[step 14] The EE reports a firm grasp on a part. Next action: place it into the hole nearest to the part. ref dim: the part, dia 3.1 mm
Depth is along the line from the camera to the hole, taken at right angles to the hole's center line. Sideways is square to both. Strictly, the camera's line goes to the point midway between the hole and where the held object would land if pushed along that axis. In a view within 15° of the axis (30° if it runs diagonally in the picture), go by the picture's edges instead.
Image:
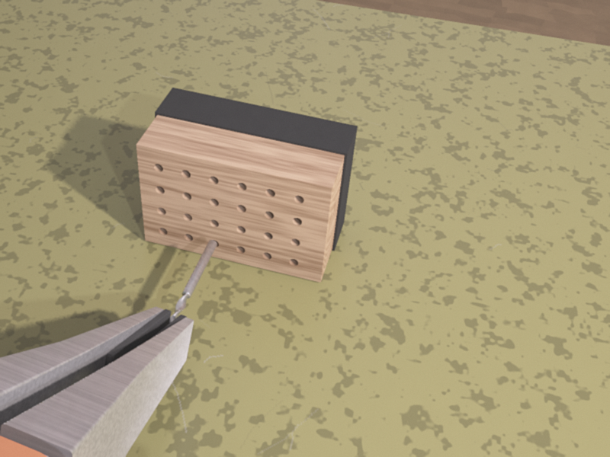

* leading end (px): (213, 242)
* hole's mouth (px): (214, 223)
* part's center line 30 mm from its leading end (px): (181, 304)
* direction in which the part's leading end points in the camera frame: [0.25, -0.65, 0.72]
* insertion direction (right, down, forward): [0.25, -0.65, 0.72]
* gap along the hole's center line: 0.009 m
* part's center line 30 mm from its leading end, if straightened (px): (181, 304)
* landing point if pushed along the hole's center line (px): (222, 225)

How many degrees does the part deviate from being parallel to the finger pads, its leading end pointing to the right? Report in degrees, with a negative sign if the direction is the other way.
-6

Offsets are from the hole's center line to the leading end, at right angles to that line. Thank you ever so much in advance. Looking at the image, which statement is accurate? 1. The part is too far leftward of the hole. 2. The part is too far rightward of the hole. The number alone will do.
2

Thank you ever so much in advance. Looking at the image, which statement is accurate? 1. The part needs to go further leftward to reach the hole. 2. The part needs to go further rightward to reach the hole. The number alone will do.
1

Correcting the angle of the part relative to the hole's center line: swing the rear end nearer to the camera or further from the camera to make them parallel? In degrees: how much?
0 degrees
